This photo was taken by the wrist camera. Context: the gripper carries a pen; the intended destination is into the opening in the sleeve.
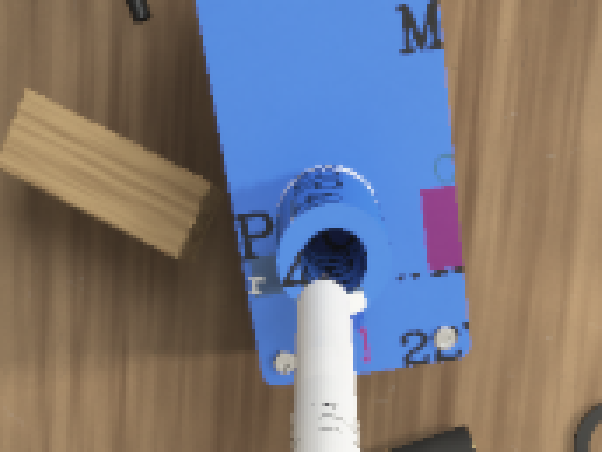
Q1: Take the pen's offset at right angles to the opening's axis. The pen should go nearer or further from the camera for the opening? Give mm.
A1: Further, 4.6 mm.
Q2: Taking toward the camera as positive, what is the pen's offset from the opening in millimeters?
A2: 4.6 mm
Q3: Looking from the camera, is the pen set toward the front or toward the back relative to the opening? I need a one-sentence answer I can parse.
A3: It is set toward the front.
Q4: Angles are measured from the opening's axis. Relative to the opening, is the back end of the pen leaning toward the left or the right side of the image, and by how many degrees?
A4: Toward the left side, 2 degrees
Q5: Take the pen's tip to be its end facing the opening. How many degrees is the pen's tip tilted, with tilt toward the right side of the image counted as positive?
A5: 2°
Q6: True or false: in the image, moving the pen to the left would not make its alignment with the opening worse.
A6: False
